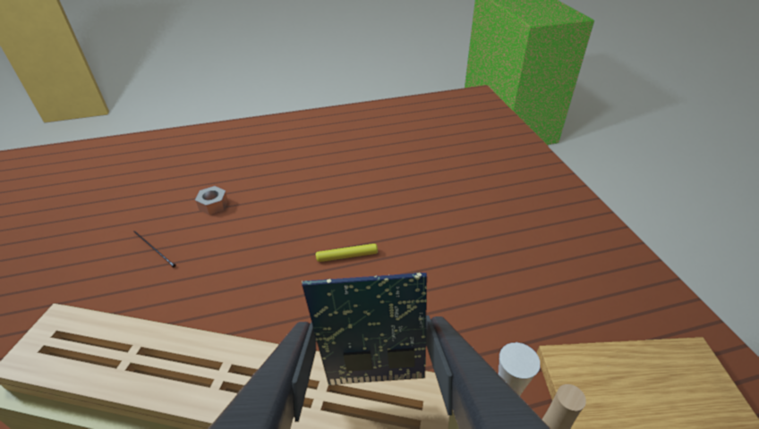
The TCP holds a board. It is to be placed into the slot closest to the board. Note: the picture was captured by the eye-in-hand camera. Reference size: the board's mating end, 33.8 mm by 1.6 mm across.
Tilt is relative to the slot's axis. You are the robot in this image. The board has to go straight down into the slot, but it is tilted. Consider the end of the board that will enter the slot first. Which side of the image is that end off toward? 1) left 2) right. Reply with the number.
2
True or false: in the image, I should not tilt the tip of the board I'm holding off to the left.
False
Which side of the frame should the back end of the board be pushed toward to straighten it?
Right
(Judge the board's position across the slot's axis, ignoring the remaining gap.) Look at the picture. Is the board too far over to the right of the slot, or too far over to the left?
right
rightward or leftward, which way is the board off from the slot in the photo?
rightward
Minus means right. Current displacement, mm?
-1 mm
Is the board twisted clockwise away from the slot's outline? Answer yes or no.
No
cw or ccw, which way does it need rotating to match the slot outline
cw
